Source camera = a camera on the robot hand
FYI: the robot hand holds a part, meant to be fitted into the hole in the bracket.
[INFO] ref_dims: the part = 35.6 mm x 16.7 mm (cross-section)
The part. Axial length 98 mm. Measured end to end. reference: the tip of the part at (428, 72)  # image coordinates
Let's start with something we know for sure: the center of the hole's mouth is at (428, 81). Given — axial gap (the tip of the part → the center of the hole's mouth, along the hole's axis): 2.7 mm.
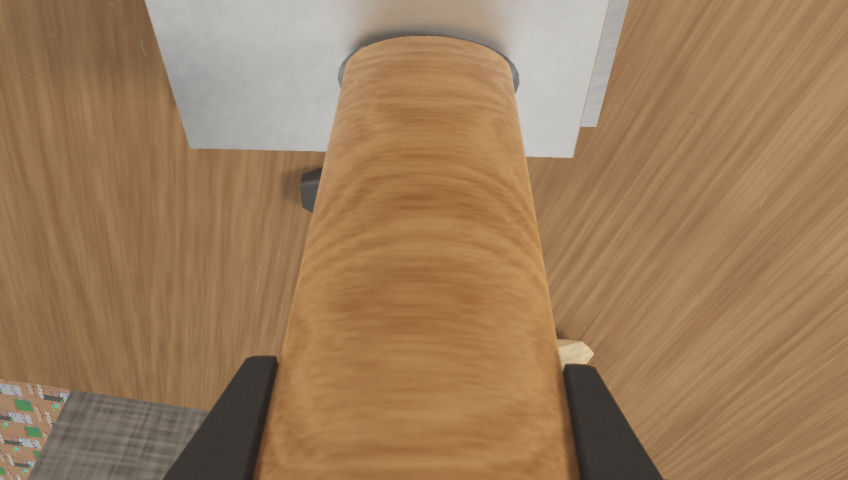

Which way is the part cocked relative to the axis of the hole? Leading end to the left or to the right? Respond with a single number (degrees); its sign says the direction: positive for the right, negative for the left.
0
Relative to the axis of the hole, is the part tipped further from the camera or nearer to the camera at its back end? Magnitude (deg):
0°
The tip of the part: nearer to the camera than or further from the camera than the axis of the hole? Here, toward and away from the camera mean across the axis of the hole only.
nearer
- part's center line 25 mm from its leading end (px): (426, 140)
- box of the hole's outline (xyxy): [338, 35, 519, 122]
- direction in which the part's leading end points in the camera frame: [0.02, -0.70, 0.71]
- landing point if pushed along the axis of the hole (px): (428, 66)
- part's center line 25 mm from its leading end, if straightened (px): (426, 140)
